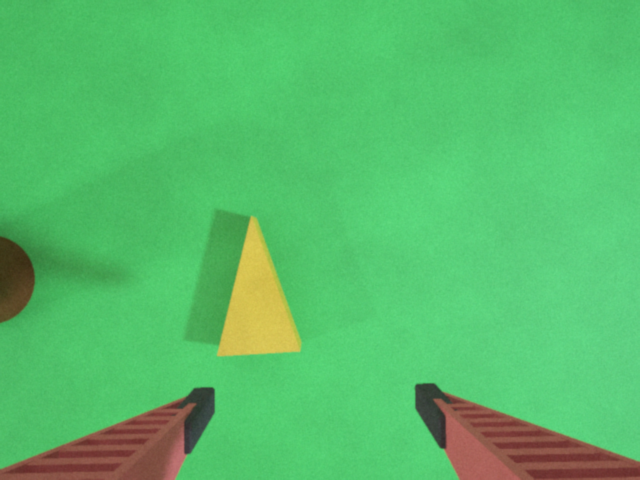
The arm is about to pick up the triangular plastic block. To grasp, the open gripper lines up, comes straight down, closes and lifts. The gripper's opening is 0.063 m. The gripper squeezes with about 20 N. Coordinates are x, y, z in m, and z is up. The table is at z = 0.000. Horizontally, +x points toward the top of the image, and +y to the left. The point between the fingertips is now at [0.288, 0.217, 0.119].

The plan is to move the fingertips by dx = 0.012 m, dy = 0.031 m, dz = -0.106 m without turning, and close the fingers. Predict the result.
It's held firmly, and lifts cleanly.
